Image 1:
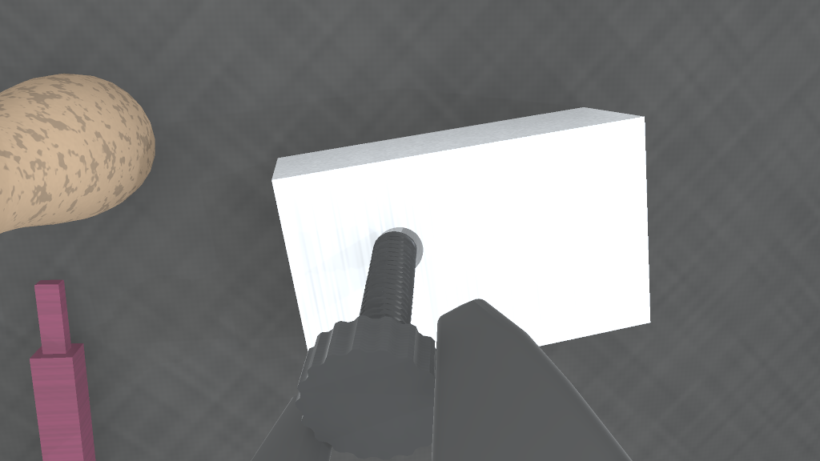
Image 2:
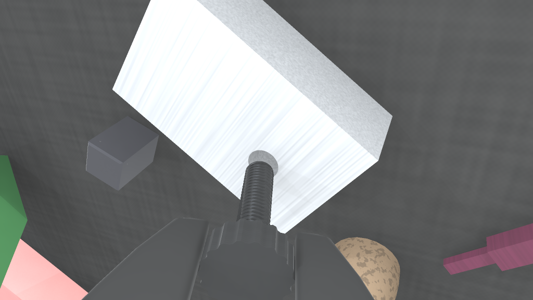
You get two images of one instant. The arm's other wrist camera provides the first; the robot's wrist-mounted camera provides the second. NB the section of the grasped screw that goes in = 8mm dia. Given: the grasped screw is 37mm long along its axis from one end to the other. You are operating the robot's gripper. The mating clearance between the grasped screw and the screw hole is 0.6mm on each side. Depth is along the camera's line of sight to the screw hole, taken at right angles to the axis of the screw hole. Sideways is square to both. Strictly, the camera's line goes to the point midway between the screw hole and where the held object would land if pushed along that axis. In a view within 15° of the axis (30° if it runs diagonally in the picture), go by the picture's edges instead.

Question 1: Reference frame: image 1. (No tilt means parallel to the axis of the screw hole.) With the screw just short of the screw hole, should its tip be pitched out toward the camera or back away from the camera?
Back away from the camera

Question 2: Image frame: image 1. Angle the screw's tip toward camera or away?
away

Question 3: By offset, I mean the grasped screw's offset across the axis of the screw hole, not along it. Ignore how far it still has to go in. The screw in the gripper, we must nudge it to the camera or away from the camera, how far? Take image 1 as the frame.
Away from the camera, 1 mm.

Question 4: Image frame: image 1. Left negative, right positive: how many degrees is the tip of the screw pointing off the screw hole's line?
18°
